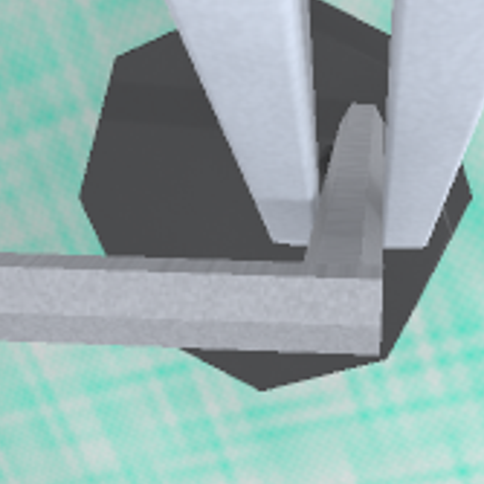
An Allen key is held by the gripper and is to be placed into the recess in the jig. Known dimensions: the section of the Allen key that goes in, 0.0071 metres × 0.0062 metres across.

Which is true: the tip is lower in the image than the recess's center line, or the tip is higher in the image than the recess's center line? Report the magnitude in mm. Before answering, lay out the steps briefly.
Tip at (362, 123), recess at (336, 164)
Gap along the axis ≈ 2.1 mm
Pushed straight in, it lands at (365, 121)
Its miss has a component of 45.0 px toward the top of the picture
Scale that way ≈ 6.27 px/mm
Offset = 45.0 / 6.27 = 7.2 mm
Answer: 7.2 mm higher
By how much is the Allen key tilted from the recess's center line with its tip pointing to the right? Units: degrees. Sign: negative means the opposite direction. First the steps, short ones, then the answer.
Tip at (362, 123)
50 mm back along its center line: (351, 200)
If it were straight, that would be at (257, 200)
The difference has a component of 91.5 px to the right
At about 8.48 px/mm, that's 91.5 / 8.48 = 10.8 mm
Its back end leans asin(10.8 / 50) = 12° that way, so its tip points to the left
Answer: -12
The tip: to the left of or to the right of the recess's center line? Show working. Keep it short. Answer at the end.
Tip at (362, 123), recess at (336, 164)
Gap along the axis ≈ 2.1 mm
Pushed straight in, it lands at (365, 121)
Its miss has a component of 28.5 px to the right
Scale that way ≈ 5.9 px/mm
Offset = 28.5 / 5.9 = 4.8 mm
Answer: Right
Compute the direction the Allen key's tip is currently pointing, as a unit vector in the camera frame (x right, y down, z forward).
[0.05, -0.48, 0.88]
